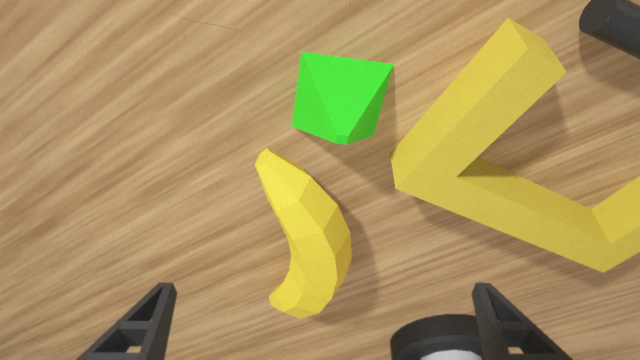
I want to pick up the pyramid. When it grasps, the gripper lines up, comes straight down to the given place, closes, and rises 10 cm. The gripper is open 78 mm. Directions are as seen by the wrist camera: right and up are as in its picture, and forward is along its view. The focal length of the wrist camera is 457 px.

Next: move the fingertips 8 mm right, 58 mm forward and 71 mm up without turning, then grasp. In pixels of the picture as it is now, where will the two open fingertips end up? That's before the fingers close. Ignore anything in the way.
(242, 69) and (444, 69)

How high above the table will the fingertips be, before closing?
19 mm

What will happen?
The fingers miss it, and close on air.

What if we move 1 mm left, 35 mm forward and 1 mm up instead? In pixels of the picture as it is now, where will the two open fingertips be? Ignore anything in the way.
(206, 259) and (436, 259)

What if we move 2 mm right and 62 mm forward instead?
(229, 251) and (426, 251)

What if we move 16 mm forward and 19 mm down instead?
(192, 337) and (455, 338)

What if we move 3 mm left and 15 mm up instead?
(164, 230) and (462, 230)

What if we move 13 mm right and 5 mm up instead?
(223, 267) and (522, 267)

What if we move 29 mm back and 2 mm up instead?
(129, 312) and (522, 313)
